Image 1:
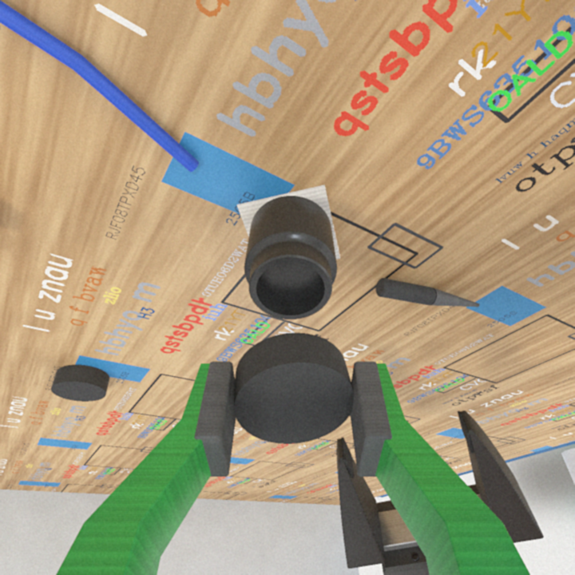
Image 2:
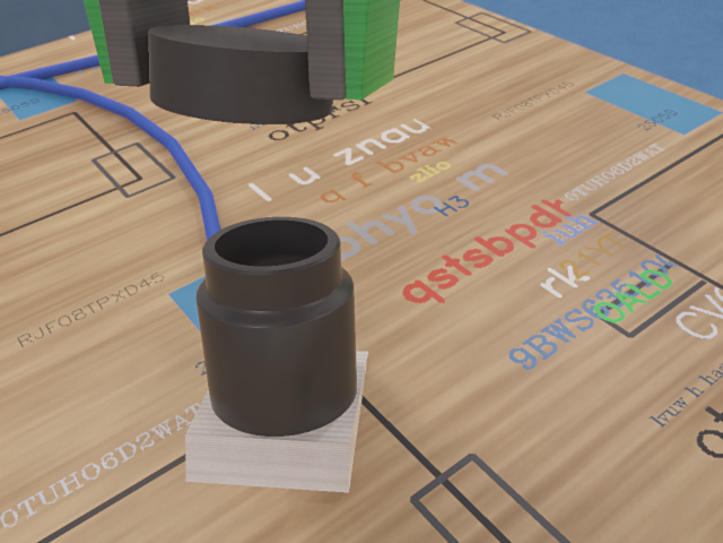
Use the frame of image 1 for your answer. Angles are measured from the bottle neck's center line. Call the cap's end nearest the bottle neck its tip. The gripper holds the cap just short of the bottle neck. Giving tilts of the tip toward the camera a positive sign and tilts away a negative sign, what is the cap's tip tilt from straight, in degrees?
-5.1°
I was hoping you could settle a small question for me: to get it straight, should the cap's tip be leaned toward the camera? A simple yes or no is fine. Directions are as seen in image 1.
Yes
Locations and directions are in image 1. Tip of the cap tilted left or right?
Left
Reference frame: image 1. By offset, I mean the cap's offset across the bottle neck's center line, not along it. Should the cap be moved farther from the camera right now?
No
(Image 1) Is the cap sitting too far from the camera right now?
Yes
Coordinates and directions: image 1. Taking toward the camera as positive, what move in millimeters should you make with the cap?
8.7 mm
